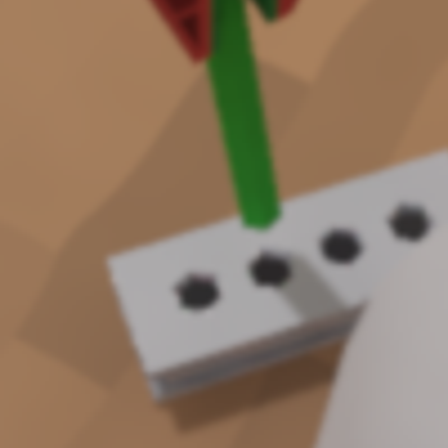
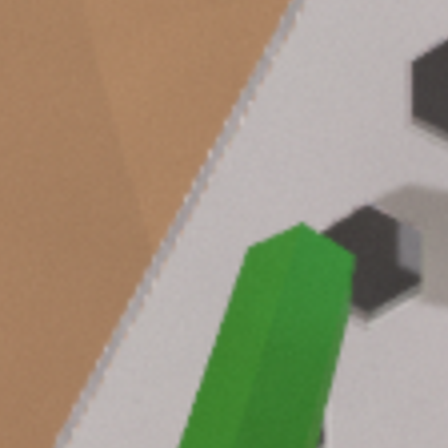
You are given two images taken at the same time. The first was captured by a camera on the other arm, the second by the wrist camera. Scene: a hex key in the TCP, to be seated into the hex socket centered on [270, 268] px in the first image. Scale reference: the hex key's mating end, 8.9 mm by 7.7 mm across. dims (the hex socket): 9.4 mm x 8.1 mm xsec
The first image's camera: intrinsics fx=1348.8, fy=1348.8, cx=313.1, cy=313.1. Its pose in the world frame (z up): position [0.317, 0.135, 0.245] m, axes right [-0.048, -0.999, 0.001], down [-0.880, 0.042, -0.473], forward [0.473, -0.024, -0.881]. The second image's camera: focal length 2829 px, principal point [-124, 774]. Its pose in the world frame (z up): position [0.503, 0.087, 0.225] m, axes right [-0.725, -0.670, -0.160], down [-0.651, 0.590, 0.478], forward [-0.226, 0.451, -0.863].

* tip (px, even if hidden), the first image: [260, 214]
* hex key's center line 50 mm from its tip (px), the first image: [226, 40]
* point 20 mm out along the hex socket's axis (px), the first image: [267, 213]
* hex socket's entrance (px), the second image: [367, 266]
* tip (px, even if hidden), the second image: [299, 278]
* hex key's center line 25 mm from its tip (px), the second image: [258, 415]
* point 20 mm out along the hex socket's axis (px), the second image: [364, 359]
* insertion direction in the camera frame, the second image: [0.16, -0.48, 0.86]
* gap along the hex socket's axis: 11 mm
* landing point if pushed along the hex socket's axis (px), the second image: [303, 229]
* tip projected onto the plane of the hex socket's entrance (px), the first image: [262, 244]
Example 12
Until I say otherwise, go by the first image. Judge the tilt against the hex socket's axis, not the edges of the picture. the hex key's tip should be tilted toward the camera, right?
no
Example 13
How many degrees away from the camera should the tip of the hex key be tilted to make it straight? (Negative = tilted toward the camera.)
2°
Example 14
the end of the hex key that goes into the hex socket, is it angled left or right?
right
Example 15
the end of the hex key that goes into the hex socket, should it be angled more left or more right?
left
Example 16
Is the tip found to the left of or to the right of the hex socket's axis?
left
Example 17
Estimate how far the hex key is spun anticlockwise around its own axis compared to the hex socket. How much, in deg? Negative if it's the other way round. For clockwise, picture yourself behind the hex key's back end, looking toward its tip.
-5
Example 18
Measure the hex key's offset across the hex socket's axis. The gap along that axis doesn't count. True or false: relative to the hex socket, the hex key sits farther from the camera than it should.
True
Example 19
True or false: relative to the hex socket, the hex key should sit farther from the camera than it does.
False
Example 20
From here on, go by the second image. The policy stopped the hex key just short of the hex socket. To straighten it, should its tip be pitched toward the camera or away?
Its tip should be pitched away from the camera.
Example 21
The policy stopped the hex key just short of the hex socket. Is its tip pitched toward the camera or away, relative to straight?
Its tip is pitched toward the camera.
